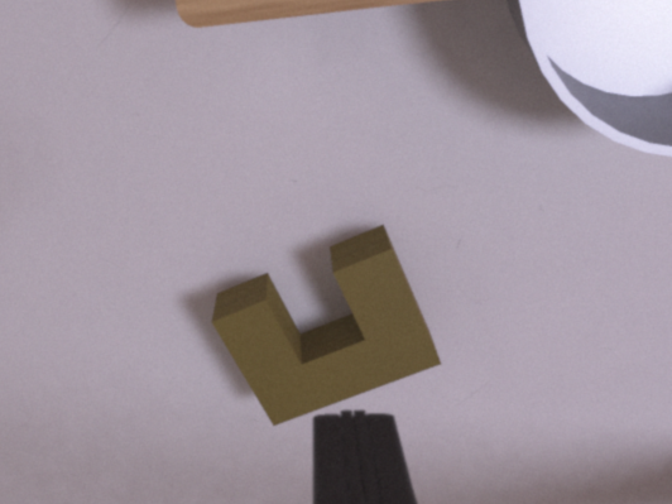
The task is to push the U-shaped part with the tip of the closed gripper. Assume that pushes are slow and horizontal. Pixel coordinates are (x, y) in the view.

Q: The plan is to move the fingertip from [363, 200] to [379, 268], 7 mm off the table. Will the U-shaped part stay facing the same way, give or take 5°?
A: No.
